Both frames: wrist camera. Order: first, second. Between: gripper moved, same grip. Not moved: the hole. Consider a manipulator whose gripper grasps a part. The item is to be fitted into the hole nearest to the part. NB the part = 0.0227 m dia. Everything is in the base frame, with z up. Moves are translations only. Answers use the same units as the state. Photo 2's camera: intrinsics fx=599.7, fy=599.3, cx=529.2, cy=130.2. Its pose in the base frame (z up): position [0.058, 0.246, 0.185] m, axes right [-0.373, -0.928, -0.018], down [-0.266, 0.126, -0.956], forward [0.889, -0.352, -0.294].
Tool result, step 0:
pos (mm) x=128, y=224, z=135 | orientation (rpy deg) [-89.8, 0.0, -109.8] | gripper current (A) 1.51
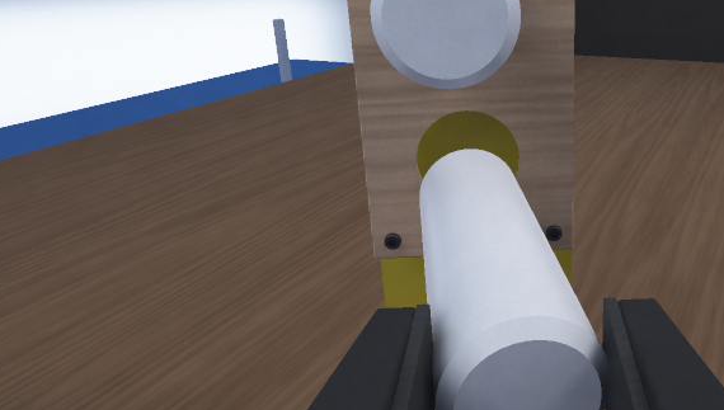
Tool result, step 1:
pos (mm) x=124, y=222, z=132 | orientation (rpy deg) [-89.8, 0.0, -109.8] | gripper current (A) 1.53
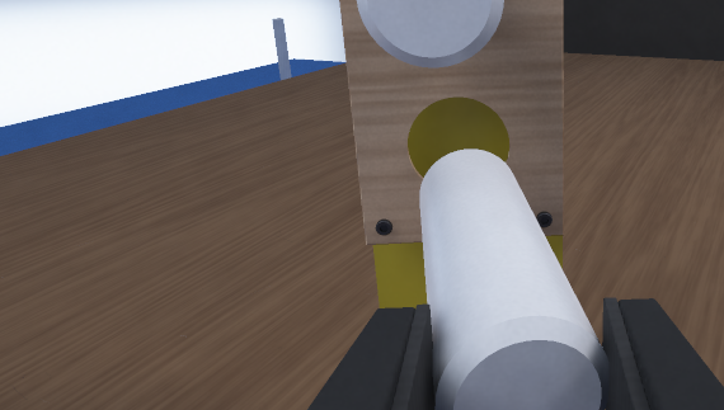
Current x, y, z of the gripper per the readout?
x=124, y=222, z=132
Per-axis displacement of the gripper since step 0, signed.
x=-4, y=-2, z=-3
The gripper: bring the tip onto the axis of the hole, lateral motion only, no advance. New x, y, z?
x=125, y=224, z=137
